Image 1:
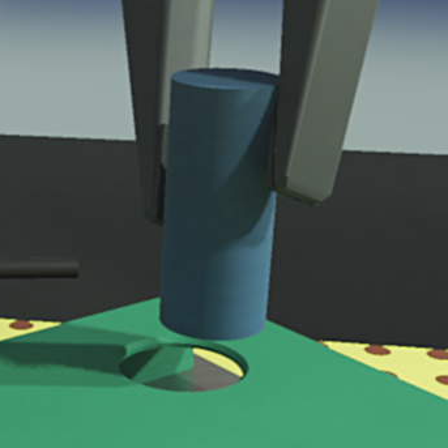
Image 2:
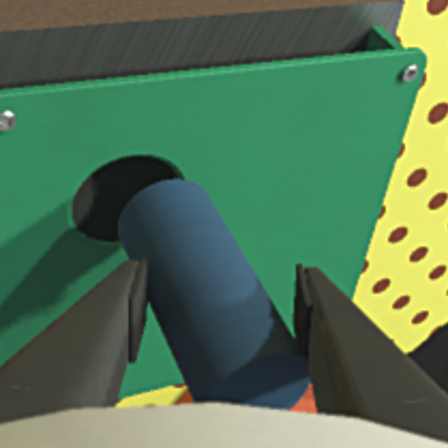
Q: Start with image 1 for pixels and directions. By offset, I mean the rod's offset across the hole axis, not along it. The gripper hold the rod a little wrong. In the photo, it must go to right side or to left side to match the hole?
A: Left side

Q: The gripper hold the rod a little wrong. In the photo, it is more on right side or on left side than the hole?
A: Right side

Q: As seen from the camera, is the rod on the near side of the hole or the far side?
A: near

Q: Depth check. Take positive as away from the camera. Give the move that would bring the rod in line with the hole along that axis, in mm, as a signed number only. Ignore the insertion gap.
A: +1

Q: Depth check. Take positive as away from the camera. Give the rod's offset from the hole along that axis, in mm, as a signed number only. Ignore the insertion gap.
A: -1
